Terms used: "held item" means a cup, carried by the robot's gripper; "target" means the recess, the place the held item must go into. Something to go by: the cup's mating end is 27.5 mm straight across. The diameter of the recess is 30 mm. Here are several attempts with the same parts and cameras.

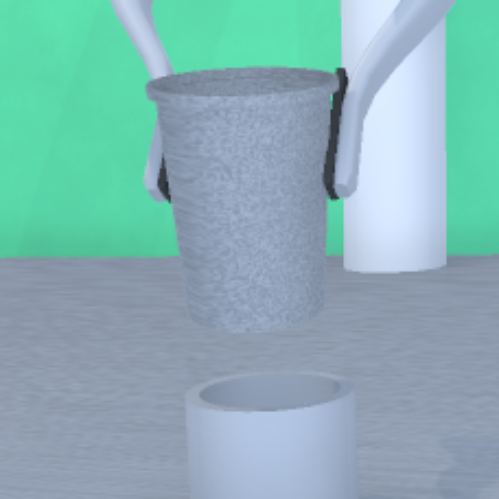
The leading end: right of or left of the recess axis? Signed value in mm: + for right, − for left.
-1.9

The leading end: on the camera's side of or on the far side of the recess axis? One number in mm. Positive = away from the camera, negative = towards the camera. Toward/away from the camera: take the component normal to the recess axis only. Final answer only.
-7.0

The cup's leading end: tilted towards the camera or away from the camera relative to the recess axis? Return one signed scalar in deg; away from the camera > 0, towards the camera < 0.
13

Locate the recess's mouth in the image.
(270, 389)

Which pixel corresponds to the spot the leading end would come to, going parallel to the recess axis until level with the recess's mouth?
(261, 398)

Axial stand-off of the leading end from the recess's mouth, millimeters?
19.2 mm

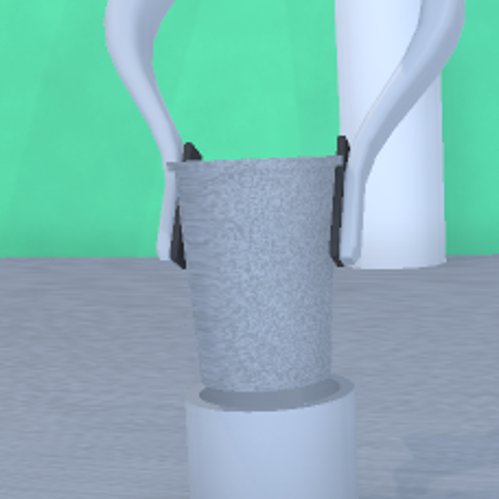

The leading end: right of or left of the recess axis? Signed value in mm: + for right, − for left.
-0.8

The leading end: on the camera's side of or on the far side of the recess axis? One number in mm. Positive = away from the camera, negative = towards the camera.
-0.7

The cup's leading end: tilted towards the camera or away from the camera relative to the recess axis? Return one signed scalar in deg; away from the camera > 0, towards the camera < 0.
0

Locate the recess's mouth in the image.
(270, 389)

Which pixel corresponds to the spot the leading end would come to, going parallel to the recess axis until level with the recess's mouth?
(266, 390)

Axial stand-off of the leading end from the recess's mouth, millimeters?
3.2 mm

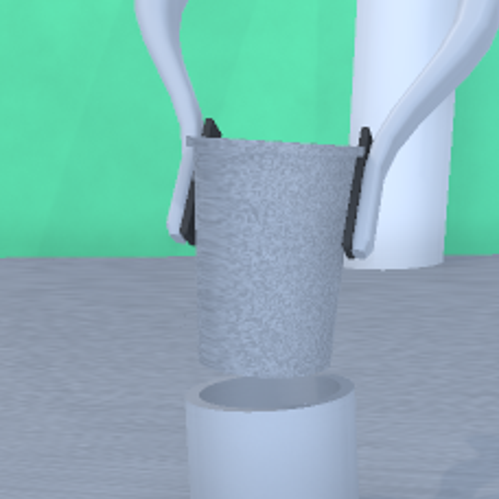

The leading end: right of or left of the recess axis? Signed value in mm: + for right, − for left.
-0.9

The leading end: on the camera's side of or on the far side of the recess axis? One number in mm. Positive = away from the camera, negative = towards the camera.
-2.9

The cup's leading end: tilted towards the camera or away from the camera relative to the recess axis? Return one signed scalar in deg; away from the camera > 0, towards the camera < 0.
1

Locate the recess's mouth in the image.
(270, 389)

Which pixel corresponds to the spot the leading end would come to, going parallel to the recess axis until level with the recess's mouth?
(266, 393)

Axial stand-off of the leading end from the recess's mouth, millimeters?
6.8 mm
